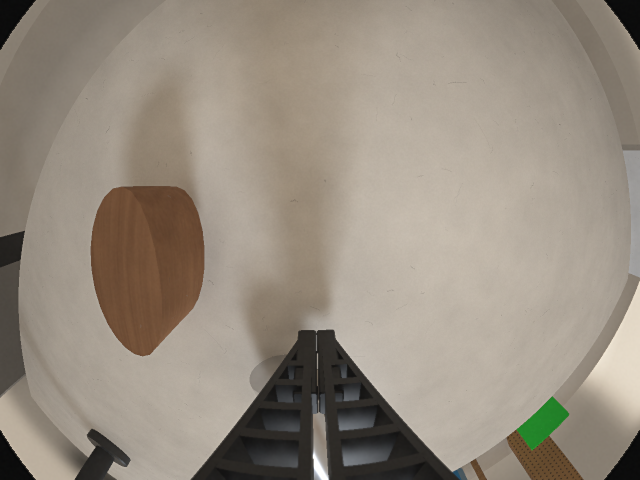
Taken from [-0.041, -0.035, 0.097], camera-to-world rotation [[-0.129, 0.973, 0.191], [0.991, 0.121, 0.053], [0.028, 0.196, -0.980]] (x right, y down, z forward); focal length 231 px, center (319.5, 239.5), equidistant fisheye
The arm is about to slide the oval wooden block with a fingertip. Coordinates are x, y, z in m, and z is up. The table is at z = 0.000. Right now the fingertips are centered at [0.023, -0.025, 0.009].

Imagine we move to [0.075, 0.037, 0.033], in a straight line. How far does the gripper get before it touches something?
All the way

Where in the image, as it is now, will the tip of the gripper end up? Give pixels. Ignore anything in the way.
[417, 433]

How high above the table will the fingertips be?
0.033 m

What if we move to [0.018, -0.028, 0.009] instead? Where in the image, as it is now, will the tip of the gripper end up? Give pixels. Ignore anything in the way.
[312, 329]

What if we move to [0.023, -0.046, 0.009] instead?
[271, 335]
